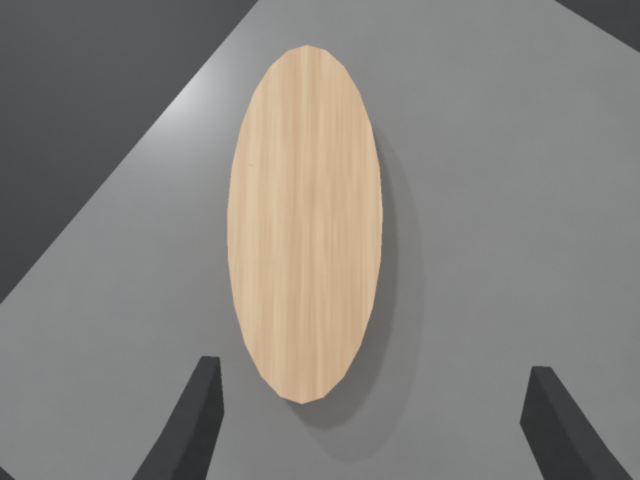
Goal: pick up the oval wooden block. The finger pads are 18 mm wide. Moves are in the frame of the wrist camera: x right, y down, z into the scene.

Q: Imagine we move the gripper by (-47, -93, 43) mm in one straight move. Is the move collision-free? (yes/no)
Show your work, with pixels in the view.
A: Path of the gripper's tip: (372, 391) to (213, 63)
Height above the table: 84 mm to 61 mm
Nothing is in the way.
Answer: yes

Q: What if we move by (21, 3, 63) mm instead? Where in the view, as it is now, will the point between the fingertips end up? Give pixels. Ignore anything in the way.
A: (411, 348)

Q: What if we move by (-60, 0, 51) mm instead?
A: (179, 348)

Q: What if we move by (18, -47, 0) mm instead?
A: (446, 196)

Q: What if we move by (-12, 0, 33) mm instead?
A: (321, 359)

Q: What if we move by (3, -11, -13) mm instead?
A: (392, 359)

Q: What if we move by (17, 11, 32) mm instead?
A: (419, 395)

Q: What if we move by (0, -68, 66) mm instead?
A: (354, 154)
